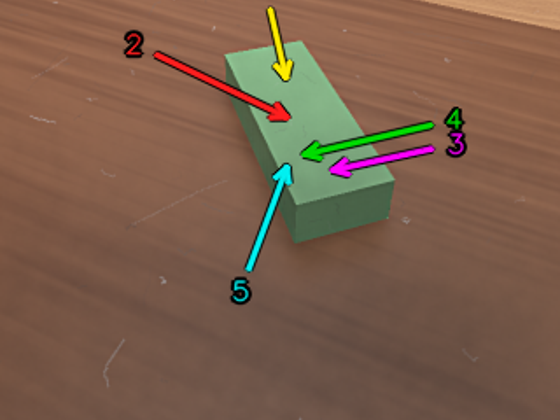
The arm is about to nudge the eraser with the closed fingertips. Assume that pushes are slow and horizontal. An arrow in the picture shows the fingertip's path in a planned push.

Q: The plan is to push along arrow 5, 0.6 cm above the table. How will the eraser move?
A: It slides, and turns counterclockwise by about 10° (seen from above).
